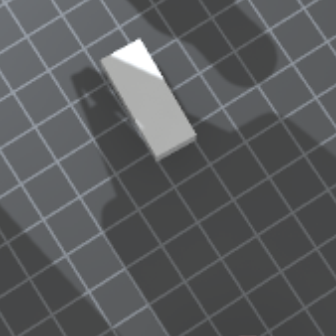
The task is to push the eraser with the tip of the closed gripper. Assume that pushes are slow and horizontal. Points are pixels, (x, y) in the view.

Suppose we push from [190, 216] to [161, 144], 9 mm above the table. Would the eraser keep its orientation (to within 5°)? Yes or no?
Yes
